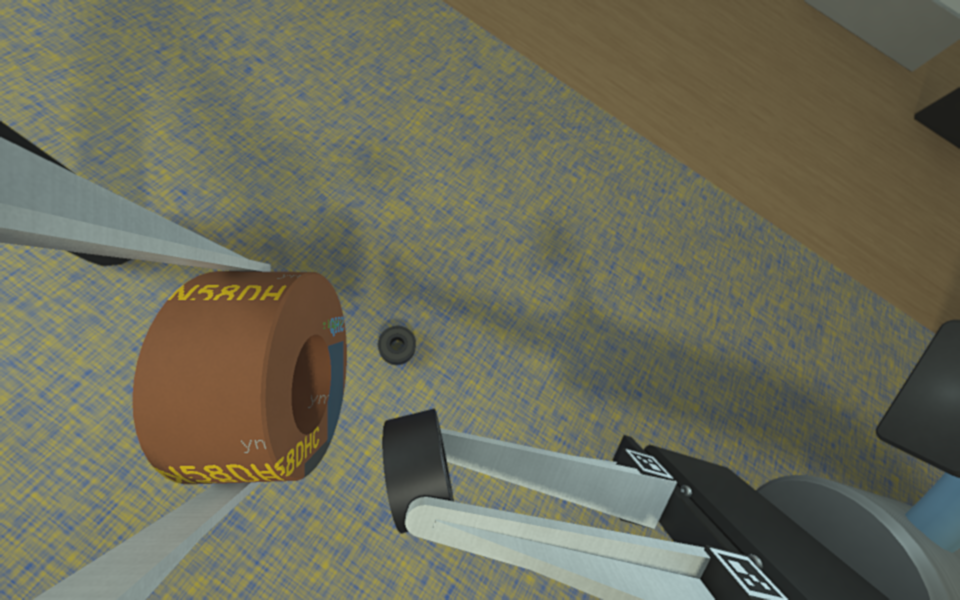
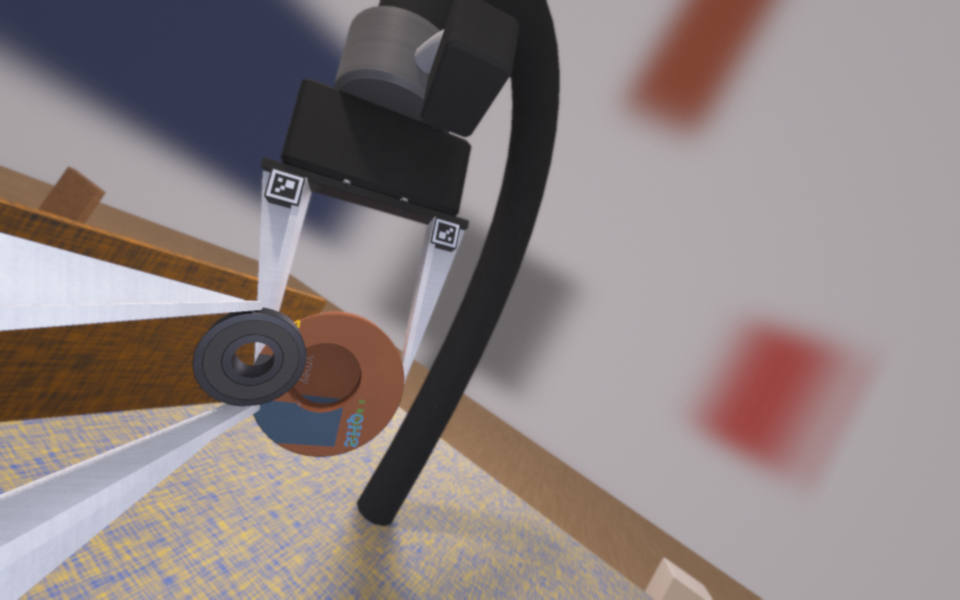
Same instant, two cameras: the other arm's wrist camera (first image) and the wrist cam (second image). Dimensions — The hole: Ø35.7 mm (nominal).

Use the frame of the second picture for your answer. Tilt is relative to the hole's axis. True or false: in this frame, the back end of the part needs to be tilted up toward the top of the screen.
True
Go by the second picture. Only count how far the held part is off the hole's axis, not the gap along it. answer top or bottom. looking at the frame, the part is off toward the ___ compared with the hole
top
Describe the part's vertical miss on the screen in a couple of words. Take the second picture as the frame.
Too far up
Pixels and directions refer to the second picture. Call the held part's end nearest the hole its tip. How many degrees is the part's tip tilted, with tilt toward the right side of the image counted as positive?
-10.6°
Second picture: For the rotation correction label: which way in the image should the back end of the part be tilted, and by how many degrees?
Left, 10.6°
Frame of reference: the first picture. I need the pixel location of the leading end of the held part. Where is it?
(394, 473)
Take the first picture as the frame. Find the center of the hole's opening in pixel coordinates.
(313, 383)
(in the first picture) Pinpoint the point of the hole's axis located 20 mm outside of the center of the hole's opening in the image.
(369, 382)
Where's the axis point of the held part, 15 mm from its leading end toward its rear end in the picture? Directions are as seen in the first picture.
(439, 461)
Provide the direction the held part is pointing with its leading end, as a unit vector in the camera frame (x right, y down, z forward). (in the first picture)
[-0.97, 0.20, -0.14]
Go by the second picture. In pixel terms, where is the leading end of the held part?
(255, 349)
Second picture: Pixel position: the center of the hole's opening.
(324, 377)
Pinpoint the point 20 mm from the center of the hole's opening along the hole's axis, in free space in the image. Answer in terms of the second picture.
(321, 386)
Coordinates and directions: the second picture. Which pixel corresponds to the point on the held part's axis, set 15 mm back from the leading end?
(253, 358)
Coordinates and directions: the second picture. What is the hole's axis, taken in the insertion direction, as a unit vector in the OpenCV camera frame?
[-0.35, 0.01, 0.94]
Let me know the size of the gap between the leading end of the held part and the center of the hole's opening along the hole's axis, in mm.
31.9 mm
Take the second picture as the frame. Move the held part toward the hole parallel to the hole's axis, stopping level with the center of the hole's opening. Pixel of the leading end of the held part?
(272, 341)
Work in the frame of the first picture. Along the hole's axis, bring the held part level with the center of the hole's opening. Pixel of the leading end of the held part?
(295, 476)
